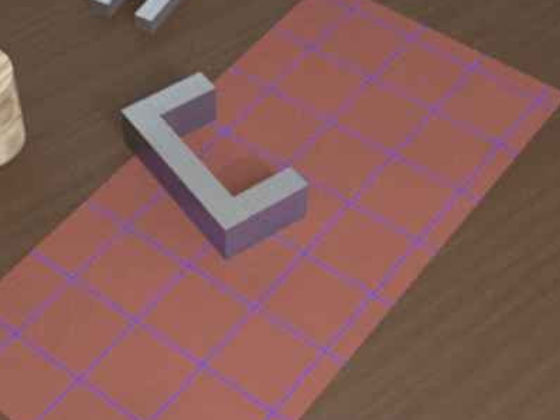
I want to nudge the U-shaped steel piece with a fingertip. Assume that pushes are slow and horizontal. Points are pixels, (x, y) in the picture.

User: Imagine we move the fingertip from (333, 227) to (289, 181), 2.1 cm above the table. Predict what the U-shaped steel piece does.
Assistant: It slides, and turns counterclockwise by about 10° (seen from above).
